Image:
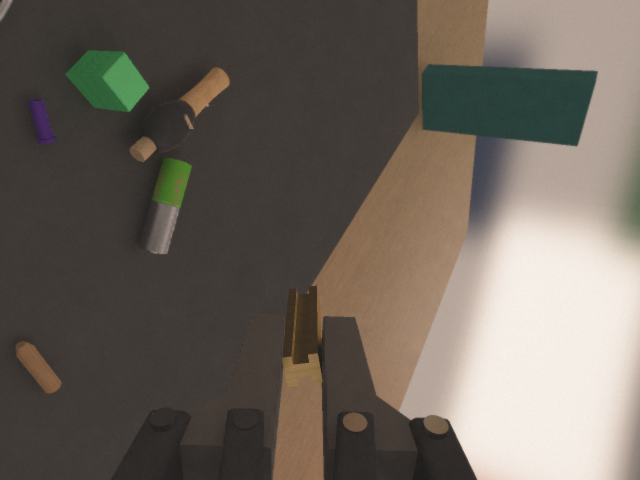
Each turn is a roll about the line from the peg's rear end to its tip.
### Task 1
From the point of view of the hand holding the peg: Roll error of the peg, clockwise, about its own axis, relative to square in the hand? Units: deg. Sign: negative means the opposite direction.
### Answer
-11

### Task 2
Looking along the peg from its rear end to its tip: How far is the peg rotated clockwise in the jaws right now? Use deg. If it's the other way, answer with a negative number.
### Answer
-11

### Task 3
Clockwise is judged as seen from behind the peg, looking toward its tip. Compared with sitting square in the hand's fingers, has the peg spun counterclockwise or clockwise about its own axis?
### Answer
counterclockwise

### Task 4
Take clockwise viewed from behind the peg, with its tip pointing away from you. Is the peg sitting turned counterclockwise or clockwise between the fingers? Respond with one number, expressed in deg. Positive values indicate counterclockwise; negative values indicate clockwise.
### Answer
11
